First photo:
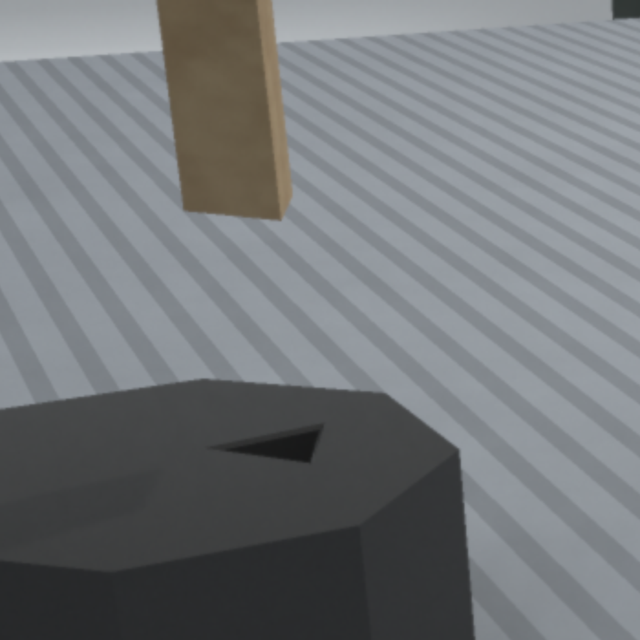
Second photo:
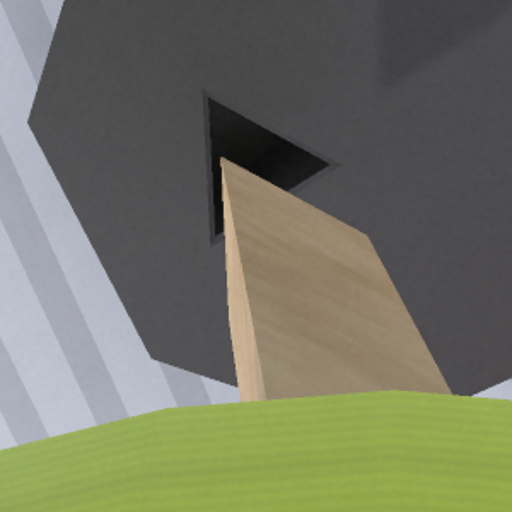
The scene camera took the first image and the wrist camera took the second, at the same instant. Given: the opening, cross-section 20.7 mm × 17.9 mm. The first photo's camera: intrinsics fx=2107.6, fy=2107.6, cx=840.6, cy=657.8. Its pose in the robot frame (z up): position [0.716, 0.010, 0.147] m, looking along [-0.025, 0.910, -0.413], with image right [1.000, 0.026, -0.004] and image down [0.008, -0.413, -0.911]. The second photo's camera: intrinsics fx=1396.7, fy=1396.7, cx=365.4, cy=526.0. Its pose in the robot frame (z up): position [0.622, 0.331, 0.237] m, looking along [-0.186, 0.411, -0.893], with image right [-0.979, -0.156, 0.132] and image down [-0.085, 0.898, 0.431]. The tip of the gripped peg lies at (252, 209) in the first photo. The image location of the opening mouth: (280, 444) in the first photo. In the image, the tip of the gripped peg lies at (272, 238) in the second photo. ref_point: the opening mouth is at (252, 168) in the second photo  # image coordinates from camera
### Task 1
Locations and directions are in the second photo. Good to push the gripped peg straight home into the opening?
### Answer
Yes. It's lined up and straight, so guide it straight in.

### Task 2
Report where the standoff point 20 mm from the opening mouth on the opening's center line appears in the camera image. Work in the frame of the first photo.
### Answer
(268, 337)

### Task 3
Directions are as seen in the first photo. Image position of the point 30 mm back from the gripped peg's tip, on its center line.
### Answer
(232, 30)

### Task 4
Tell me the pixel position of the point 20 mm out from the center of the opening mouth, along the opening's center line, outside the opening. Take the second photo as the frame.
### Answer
(260, 197)

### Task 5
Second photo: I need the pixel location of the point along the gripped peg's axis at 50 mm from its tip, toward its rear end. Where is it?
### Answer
(311, 373)

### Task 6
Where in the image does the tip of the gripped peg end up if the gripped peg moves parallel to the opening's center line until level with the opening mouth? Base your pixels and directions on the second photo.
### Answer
(252, 168)

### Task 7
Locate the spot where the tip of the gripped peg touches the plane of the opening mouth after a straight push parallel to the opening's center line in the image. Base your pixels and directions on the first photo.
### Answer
(280, 444)
